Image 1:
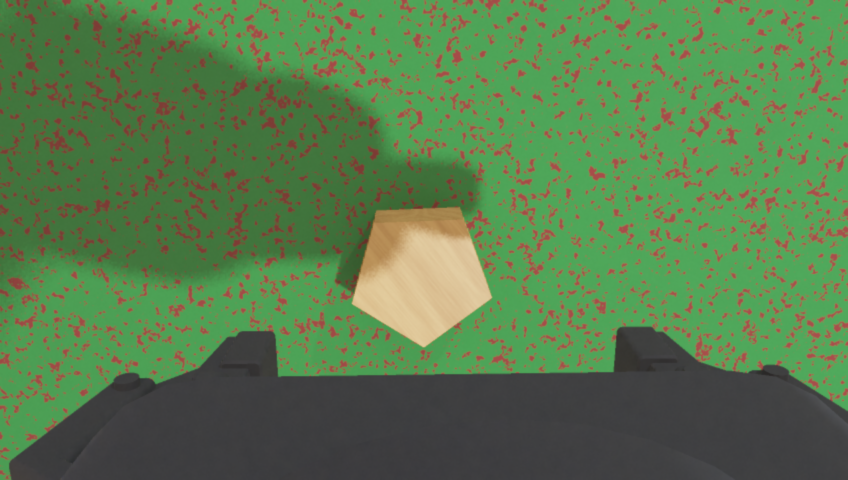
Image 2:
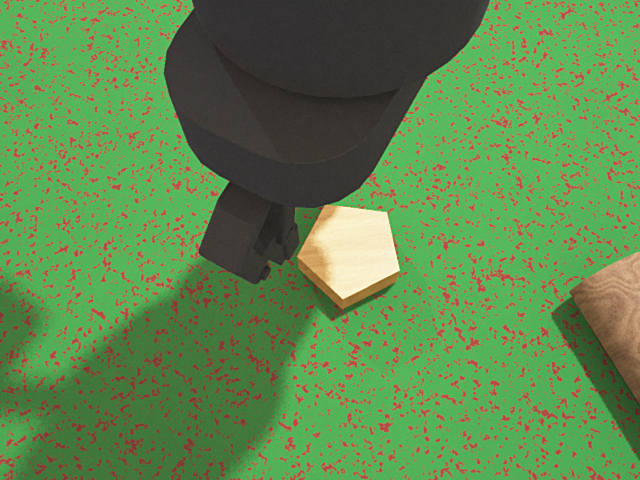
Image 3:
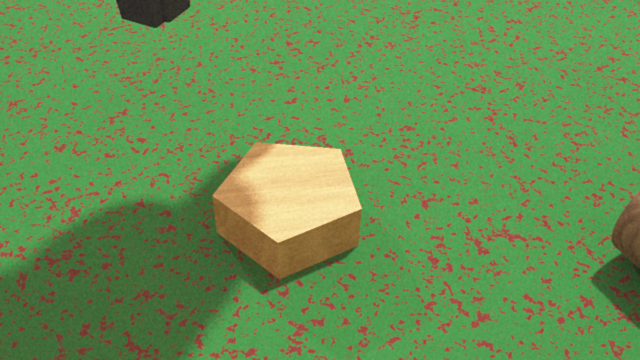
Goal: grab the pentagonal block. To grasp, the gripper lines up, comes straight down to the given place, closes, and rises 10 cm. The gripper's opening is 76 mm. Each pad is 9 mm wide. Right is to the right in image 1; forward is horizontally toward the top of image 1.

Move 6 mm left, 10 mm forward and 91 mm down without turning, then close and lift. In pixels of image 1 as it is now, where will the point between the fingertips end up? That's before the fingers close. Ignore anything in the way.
(417, 211)

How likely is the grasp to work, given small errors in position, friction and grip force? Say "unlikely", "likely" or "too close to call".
likely

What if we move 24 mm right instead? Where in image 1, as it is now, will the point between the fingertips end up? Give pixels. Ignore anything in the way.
(552, 351)

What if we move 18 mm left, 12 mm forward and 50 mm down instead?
(376, 239)
